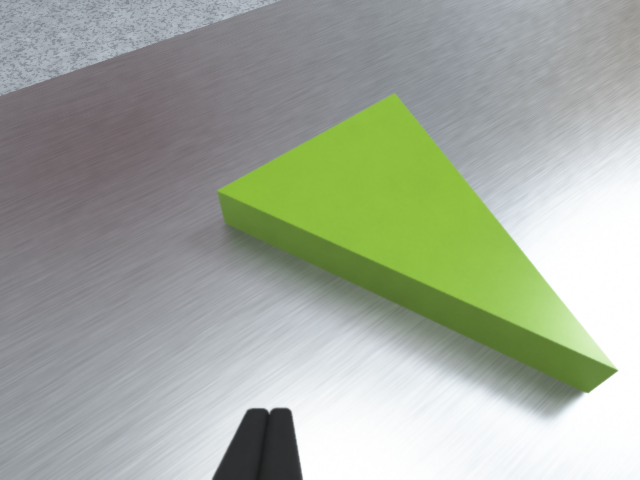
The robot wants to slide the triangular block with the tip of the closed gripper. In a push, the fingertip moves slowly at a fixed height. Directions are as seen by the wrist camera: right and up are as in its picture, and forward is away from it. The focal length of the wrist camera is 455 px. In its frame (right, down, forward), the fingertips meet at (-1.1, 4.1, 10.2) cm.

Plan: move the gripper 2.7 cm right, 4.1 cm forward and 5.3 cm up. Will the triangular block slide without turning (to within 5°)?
No

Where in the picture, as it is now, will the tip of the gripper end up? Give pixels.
(370, 204)

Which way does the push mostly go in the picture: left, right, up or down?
up
